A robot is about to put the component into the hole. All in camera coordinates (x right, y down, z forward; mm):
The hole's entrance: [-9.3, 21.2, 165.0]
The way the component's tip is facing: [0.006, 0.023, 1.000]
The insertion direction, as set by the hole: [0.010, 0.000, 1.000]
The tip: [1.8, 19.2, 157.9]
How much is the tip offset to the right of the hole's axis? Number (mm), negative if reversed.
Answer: 11.2
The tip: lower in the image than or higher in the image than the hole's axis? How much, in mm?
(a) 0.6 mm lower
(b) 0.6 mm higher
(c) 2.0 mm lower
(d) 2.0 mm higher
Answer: d
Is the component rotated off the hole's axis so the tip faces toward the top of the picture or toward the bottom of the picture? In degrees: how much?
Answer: 1° down
